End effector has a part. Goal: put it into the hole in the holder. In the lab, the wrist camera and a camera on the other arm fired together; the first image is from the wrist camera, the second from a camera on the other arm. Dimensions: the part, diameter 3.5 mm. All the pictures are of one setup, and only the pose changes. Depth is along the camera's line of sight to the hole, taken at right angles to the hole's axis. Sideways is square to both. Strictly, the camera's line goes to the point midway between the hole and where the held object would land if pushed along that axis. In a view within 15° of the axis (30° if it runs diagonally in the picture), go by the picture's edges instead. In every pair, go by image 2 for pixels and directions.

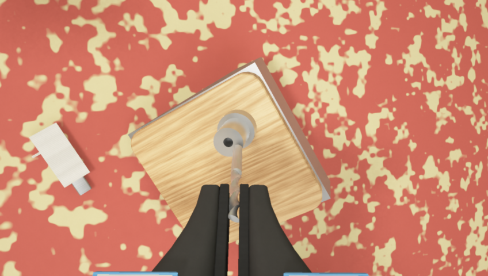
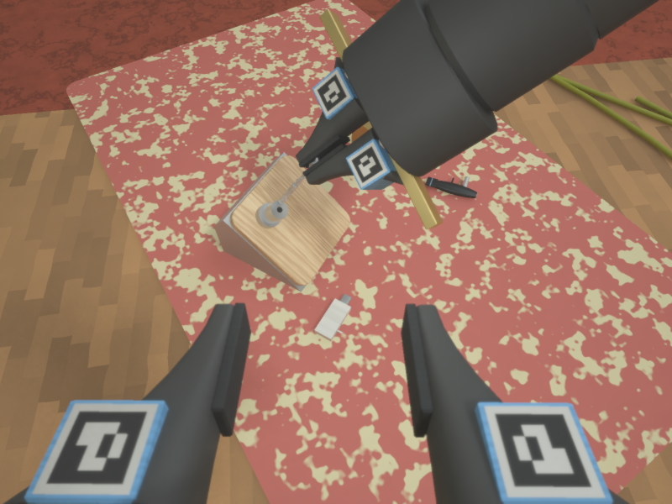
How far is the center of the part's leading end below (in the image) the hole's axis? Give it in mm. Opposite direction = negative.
-3.8
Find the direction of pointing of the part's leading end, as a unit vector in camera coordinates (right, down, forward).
[-0.47, 0.34, 0.81]

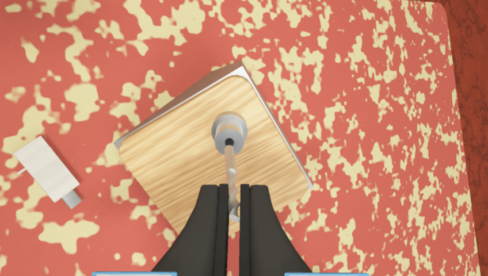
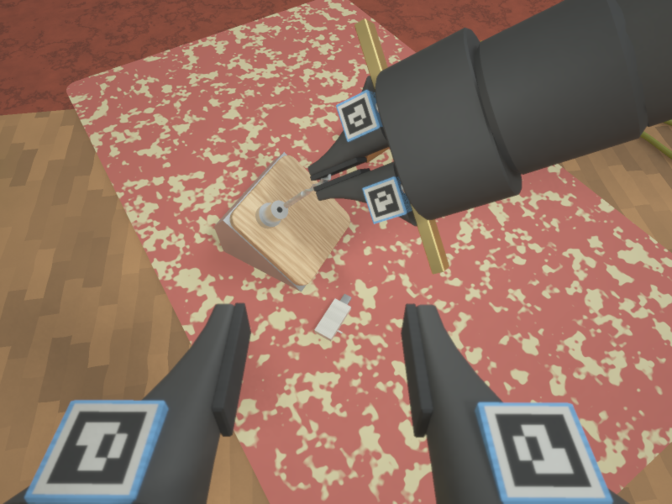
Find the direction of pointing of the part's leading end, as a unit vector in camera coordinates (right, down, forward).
[-0.53, 0.20, 0.83]

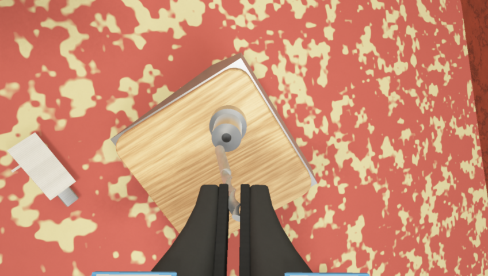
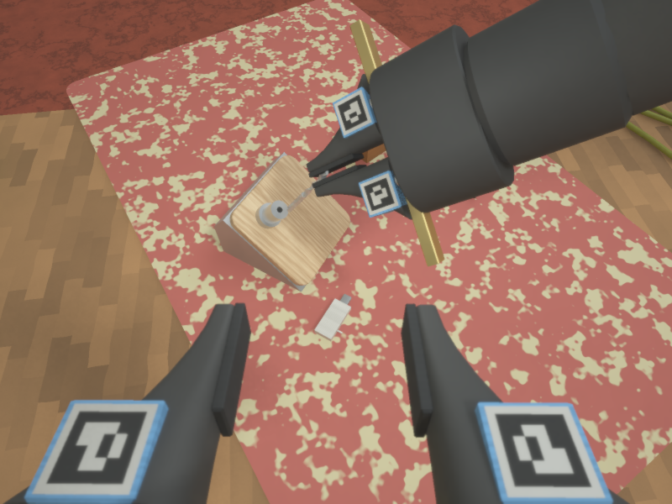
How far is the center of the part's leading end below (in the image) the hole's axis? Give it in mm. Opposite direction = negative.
2.6
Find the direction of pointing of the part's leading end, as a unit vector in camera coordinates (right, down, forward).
[-0.48, 0.31, 0.82]

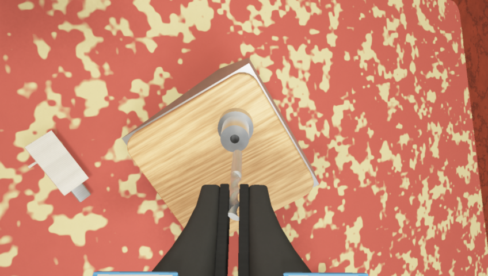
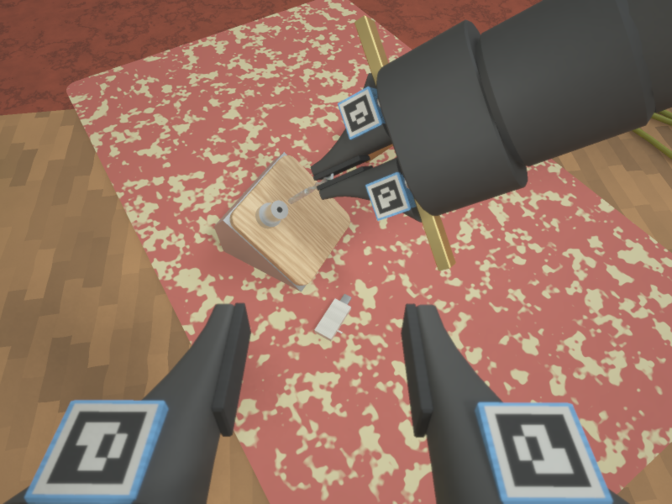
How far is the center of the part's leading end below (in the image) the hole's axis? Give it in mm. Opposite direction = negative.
-1.1
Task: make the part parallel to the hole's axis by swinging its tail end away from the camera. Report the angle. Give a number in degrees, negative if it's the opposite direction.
3
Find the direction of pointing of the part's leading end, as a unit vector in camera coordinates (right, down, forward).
[-0.50, 0.15, 0.85]

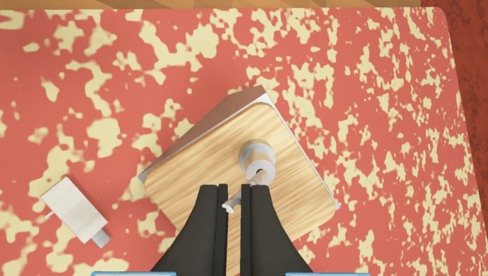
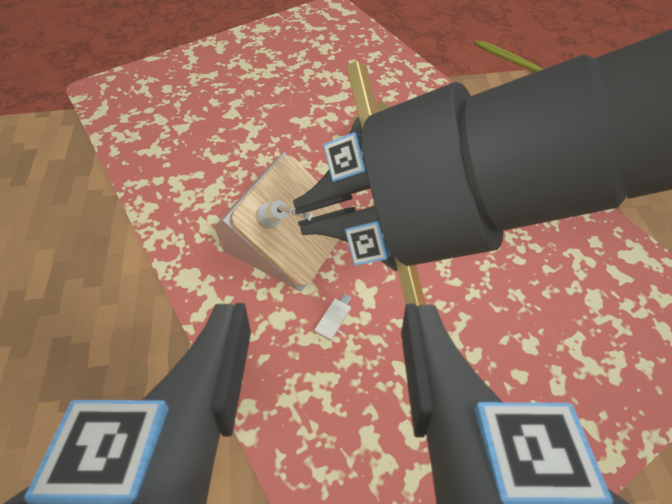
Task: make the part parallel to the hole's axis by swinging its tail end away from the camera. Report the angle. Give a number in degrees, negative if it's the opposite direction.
18
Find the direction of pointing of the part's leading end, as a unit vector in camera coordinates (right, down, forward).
[-0.40, -0.18, 0.90]

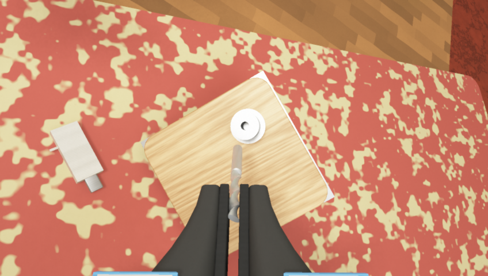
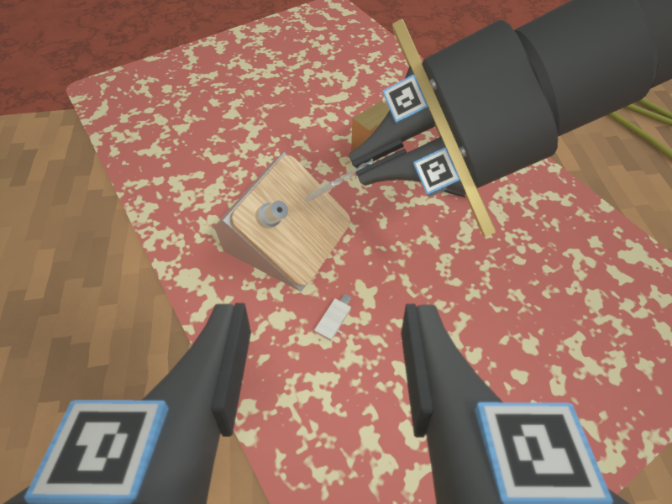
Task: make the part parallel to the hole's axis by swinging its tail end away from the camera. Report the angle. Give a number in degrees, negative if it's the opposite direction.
-19
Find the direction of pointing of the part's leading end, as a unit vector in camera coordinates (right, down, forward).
[-0.73, 0.33, 0.60]
